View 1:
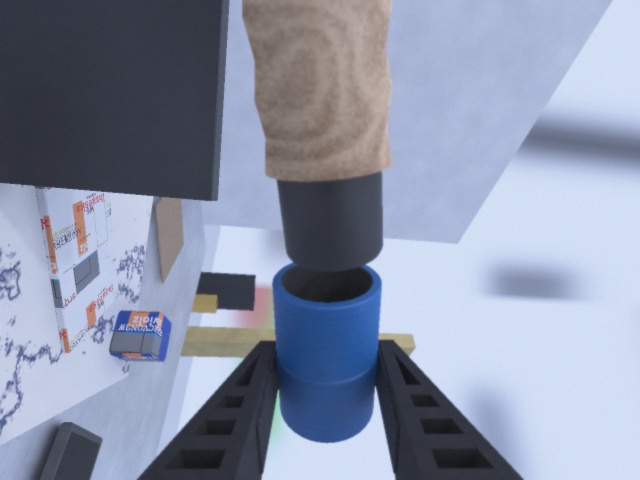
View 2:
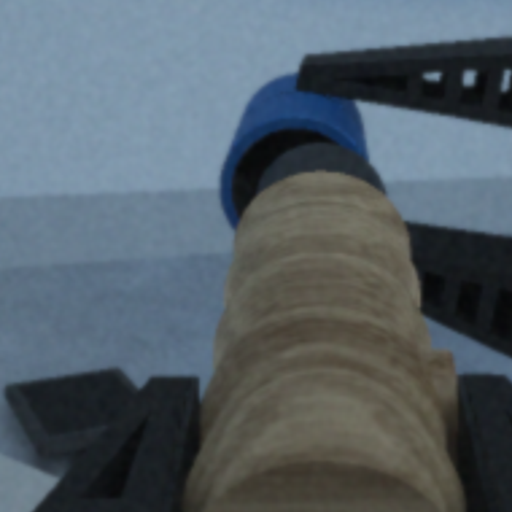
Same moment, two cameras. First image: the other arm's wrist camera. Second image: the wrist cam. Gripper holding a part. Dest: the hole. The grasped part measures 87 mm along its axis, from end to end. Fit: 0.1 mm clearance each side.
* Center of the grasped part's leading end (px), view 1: (334, 249)
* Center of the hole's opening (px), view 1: (326, 278)
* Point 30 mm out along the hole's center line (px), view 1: (327, 167)
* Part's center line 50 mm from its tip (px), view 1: (316, 14)
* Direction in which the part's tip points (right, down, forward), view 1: [0.08, 0.92, 0.38]
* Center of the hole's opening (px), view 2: (295, 190)
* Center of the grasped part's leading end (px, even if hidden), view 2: (321, 202)
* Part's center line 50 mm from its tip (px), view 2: (322, 355)
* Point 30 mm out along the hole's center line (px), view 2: (289, 248)
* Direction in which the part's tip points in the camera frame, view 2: [0.02, -0.30, 0.95]
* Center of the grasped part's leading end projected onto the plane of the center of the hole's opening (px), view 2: (321, 185)
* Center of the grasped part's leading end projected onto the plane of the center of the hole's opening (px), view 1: (334, 286)
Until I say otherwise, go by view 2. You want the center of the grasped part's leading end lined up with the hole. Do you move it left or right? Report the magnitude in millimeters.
Left, 4.8 mm
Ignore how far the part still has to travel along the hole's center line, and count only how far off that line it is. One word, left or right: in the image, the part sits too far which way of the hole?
right
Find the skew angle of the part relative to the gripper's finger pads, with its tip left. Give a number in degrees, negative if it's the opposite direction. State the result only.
0
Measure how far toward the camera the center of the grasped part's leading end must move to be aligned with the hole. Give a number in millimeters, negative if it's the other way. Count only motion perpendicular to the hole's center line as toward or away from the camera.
-1.3
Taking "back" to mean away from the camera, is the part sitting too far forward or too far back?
too far forward
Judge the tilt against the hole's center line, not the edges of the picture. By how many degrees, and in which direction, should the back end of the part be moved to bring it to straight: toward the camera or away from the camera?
5°, toward the camera
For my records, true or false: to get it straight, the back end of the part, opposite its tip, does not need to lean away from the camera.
True
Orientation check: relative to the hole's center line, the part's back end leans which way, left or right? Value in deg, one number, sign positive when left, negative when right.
-1
